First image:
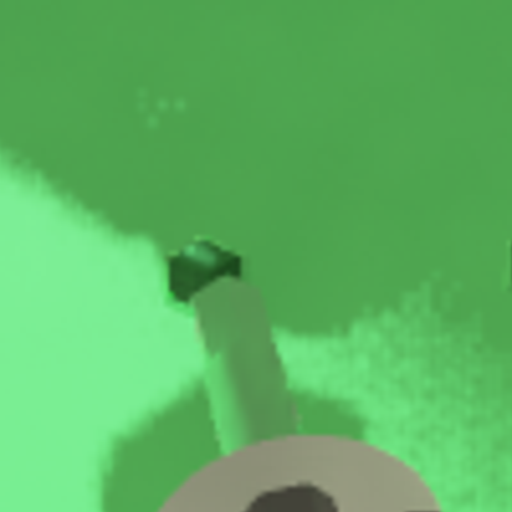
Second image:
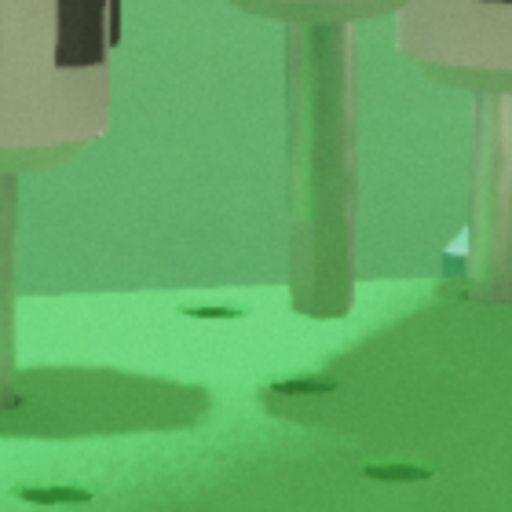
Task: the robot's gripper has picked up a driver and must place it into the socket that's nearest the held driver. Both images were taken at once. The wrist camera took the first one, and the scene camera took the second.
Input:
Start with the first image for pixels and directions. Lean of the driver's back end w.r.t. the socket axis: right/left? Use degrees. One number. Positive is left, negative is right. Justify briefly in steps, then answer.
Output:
Tip at [226, 305]
20 mm back along its center line: [264, 448]
If it were straight, that would be at [234, 435]
The difference has a component of 28.8 px right
At about 12.98 px/mm, that's 28.8 / 12.98 = 2.2 mm
Its back end leans asin(2.2 / 20) = 6° that way, so its tip points left
Final answer: -6
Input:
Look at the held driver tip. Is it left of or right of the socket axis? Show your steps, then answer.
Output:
Tip at [226, 305], socket at [205, 280]
Gap along the axis ≈ 7.5 mm
Pushed straight in, it lands at [223, 262]
Its miss has a component of 19.3 px right
Scale that way ≈ 11.61 px/mm
Offset = 19.3 / 11.61 = 1.7 mm
Final answer: Right
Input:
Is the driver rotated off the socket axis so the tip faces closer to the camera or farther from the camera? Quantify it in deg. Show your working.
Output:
Tip at [226, 305]
20 mm back along its center line: [264, 448]
If it were straight, that would be at [234, 435]
The difference has a component of 15.8 px farther from the camera
At about 11.06 px/mm, that's 15.8 / 11.06 = 1.4 mm
Its back end leans asin(1.4 / 20) = 4° that way, so its tip points closer to the camera
Final answer: 4 deg closer
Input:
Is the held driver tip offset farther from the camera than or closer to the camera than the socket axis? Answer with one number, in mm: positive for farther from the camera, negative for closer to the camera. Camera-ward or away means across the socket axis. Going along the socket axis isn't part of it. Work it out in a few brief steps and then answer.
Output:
The first image: tip at [226, 305], socket at [205, 280]
The second image: tip at [322, 309], socket at [298, 382]
Let g be the gap along the axis, d the offset away from the first image's camera, and s the offset to the right in the first image
s ≈ 1.7 mm
In the first image it looks 2.1 mm out along the axis: 0.48 g + 0.88 d - 0.01 s = 2.1
In the second image it looks 7.0 mm out along the axis: 0.97 g - 0.08 d - 0.25 s = 7.0
Solving: g = 7.5 mm, d = -1.7 mm
Final answer: -1.7
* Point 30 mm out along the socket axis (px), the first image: [215, 473]
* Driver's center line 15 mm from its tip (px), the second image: [321, 160]
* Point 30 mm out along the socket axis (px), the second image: [307, 74]
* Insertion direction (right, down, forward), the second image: [-0.04, 0.98, 0.21]
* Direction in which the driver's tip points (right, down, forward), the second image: [-0.01, 0.94, 0.33]
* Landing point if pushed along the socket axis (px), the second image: [320, 386]
